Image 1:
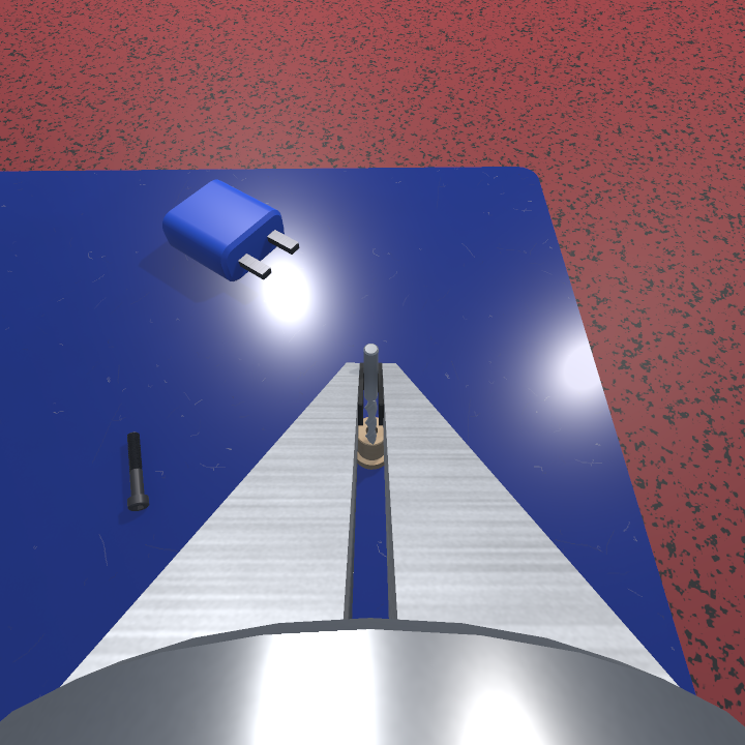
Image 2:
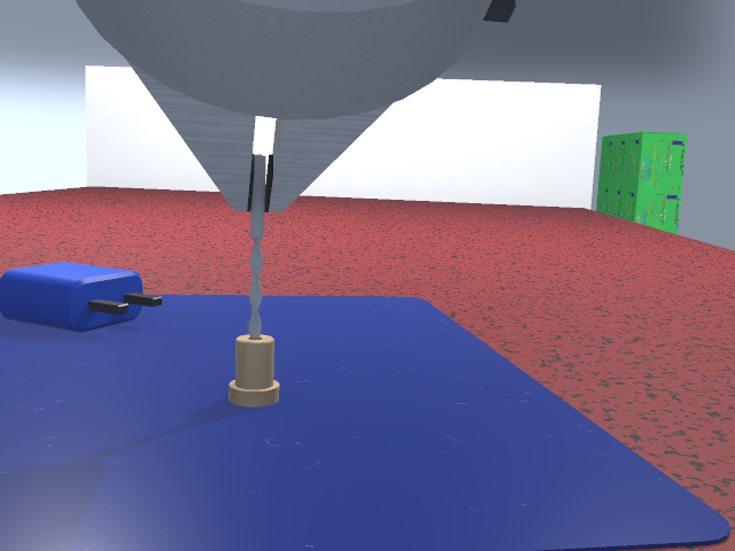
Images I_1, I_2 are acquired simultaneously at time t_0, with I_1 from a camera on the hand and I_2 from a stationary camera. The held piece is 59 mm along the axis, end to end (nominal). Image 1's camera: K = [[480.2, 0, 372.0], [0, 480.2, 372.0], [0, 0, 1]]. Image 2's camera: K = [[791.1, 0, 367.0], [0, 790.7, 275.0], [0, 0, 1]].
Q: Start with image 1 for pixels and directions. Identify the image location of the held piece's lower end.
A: [370, 439]
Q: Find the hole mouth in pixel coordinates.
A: [371, 430]
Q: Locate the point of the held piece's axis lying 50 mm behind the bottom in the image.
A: [370, 365]
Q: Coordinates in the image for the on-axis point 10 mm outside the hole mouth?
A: [371, 419]
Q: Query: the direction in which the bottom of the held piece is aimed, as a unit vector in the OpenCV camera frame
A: [0.00, 0.56, 0.83]
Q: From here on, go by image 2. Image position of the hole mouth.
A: [255, 338]
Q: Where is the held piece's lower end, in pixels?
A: [254, 337]
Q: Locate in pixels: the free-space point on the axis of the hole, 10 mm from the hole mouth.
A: [255, 308]
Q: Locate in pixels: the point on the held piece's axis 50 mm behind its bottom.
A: [258, 181]
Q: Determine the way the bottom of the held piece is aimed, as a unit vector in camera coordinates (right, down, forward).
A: [-0.04, 0.99, 0.11]
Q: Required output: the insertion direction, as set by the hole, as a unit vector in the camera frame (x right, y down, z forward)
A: [-0.04, 0.99, 0.15]
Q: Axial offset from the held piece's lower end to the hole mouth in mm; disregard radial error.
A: 2 mm
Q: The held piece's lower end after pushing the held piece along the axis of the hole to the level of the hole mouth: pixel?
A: [254, 341]
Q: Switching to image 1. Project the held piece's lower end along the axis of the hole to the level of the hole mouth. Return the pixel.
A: [370, 441]
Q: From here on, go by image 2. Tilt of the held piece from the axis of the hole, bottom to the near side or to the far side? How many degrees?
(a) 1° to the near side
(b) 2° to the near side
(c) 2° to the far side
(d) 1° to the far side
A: b
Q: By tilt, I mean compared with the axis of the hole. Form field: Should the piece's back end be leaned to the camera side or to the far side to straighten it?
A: The back end should be leaned 2° to the camera side.
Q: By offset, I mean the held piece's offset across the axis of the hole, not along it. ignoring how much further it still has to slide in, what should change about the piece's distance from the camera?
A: make it farther
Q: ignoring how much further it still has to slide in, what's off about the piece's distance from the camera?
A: it's too close
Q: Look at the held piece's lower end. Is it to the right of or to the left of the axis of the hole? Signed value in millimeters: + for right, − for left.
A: 0
